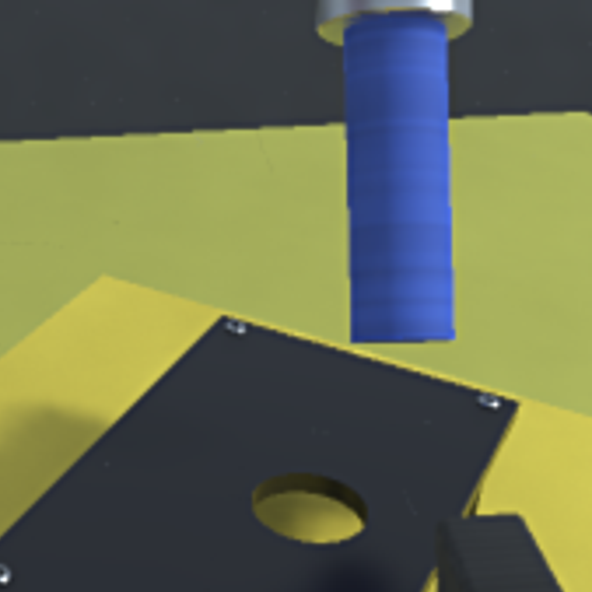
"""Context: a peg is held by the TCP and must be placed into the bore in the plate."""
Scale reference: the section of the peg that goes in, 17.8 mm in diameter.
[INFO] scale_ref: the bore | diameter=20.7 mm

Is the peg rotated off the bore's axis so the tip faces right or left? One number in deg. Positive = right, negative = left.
11
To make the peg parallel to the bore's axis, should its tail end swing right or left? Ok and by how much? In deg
11 deg right
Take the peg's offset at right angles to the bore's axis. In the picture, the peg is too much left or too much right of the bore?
Too much right
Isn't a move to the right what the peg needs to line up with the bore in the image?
No
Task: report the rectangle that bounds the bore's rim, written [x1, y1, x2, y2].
[251, 473, 367, 542]
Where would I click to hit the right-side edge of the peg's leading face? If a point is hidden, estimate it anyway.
(454, 339)
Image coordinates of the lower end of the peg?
(402, 341)
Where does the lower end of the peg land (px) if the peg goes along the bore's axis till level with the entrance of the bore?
(377, 478)
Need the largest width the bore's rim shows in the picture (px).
117
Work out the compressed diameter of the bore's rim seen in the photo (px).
67
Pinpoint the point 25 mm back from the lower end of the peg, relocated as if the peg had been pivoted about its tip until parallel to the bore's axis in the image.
(426, 209)
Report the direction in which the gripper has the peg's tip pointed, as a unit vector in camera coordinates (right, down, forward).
[0.02, 1.00, -0.04]
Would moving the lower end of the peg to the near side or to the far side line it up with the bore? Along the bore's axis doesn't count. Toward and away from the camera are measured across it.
Near side
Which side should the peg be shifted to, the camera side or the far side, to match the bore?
The camera side, 13 mm.
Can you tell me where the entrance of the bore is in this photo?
(309, 506)
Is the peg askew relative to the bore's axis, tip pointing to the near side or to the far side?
Near side
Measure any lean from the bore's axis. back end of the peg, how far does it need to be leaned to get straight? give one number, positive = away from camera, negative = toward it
-31°
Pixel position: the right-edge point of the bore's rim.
(367, 516)
